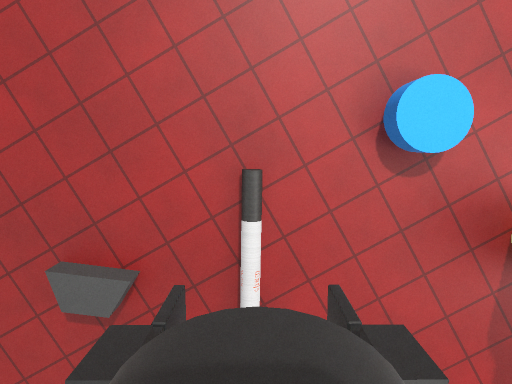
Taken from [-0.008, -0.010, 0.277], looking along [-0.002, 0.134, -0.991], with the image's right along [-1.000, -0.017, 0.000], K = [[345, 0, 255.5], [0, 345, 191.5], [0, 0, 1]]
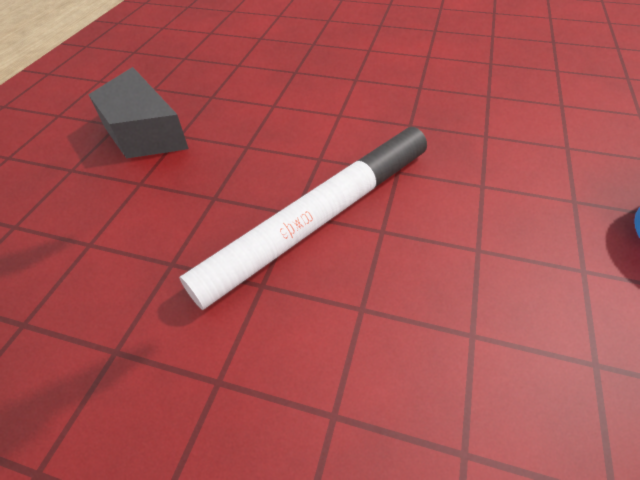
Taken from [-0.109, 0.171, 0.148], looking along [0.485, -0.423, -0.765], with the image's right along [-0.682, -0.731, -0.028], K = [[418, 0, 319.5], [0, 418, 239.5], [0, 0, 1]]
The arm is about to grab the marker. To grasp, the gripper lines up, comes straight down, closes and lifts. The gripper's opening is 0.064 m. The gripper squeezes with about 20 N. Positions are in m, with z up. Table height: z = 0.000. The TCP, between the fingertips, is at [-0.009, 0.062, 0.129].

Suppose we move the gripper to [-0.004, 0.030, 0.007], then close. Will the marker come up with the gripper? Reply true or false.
true

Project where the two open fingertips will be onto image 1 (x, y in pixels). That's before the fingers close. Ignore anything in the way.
[209, 196] and [290, 196]
